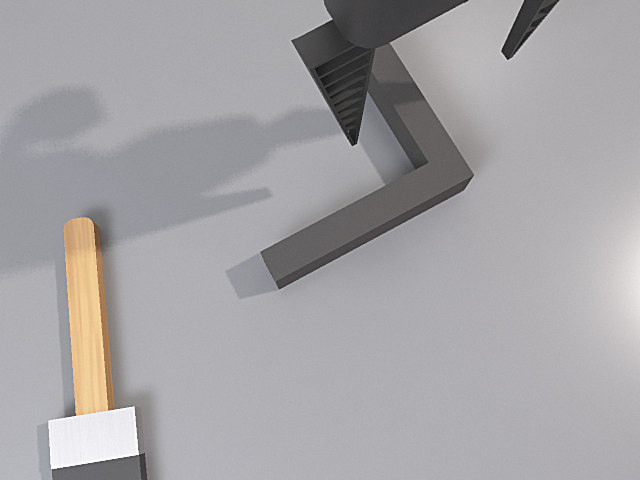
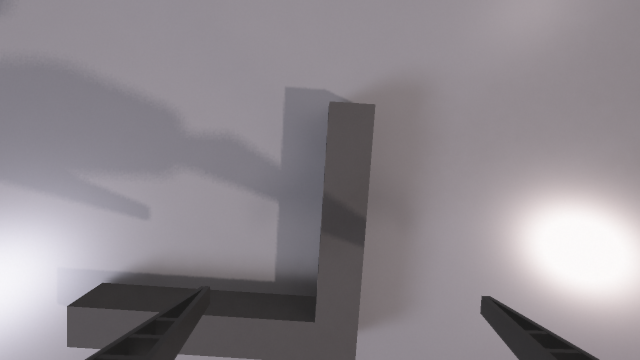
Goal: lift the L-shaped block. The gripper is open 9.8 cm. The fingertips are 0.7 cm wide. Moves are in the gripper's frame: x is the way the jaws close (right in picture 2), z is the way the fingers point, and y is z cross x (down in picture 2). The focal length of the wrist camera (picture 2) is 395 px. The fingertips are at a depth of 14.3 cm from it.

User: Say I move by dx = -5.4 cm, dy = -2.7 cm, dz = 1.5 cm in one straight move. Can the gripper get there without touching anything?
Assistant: Yes.

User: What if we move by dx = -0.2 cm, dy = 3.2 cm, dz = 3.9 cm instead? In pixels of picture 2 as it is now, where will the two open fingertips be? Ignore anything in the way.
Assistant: (229, 327) and (438, 335)
